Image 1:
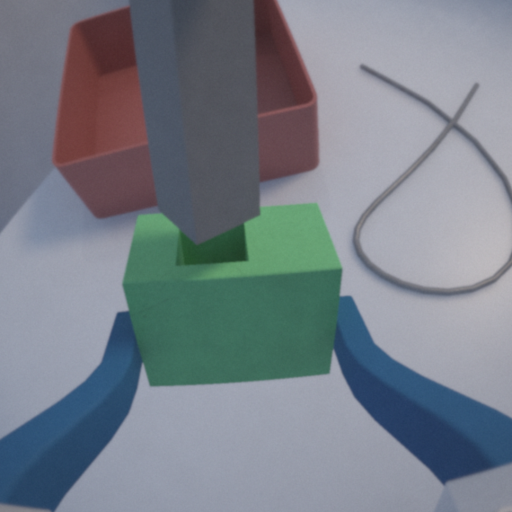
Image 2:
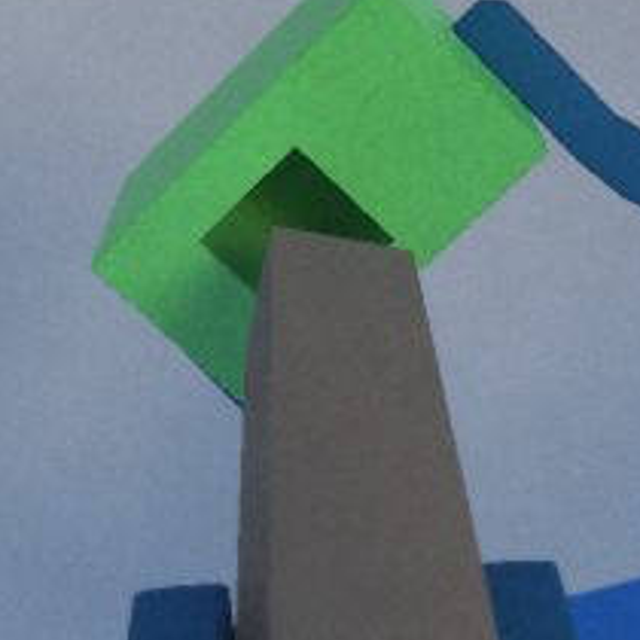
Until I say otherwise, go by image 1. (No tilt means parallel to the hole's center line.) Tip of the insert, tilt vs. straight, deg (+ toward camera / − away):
-2°

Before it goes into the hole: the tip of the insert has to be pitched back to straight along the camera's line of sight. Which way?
Toward the lens

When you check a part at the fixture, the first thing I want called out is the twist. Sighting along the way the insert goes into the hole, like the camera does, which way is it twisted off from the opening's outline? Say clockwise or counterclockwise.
counterclockwise

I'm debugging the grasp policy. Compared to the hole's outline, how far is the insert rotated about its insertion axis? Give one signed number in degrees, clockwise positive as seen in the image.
-33°

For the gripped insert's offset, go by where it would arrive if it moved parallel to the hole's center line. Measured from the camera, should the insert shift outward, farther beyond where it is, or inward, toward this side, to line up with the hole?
Outward

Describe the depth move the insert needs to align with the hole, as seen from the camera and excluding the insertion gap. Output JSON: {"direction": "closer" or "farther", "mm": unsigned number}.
{"direction": "farther", "mm": 3.9}
